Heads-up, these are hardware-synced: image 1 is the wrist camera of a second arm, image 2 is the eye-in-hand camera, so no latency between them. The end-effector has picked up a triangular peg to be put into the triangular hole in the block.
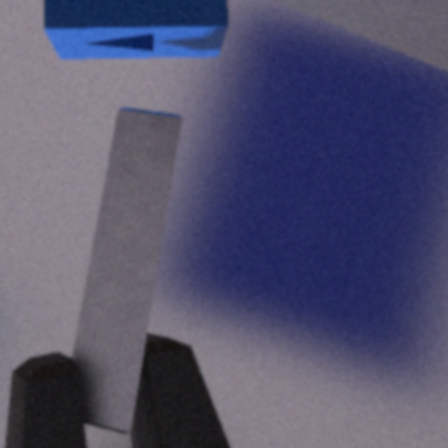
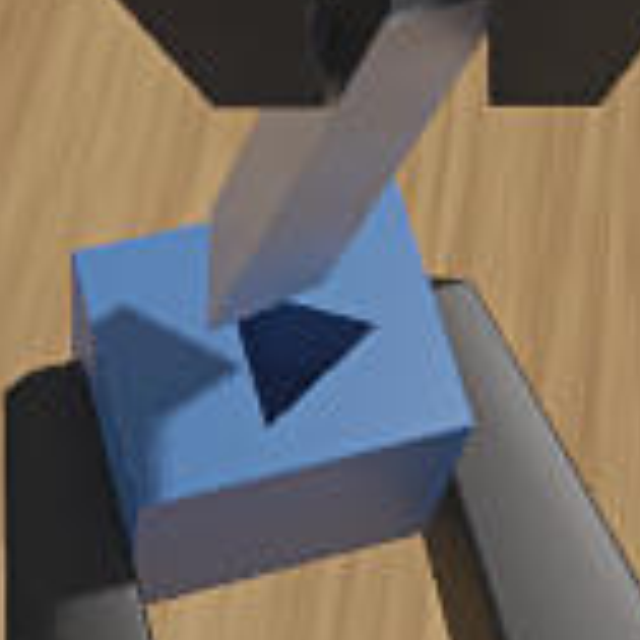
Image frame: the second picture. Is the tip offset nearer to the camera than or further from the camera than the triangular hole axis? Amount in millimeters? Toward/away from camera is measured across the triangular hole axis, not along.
0.5 mm further

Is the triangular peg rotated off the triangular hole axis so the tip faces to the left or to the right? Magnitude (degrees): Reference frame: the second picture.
9.7 degrees left

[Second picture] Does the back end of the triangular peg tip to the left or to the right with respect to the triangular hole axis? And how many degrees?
9.7 degrees right

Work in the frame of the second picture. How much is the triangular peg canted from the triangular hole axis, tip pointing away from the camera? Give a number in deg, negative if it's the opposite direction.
-4.5

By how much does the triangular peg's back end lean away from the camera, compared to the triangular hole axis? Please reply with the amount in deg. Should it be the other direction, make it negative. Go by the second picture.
4.5

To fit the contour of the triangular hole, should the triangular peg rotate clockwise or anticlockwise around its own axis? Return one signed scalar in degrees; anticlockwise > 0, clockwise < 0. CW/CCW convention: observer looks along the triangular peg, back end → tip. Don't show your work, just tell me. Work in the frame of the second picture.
16.6

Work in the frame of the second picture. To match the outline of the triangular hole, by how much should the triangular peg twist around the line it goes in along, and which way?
Anticlockwise, 16.6°.
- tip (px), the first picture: (154, 113)
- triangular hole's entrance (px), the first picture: (130, 43)
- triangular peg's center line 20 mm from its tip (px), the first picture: (132, 240)
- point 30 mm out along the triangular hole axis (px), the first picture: (131, 235)
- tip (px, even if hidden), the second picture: (245, 277)
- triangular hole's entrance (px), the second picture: (290, 345)
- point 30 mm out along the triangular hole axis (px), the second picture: (324, 191)
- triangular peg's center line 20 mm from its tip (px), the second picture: (314, 158)
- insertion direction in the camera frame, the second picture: [-0.15, 0.42, 0.89]
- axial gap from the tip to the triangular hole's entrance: 11.1 mm
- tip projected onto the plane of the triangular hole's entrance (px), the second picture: (236, 330)
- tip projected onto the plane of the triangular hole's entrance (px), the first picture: (153, 45)
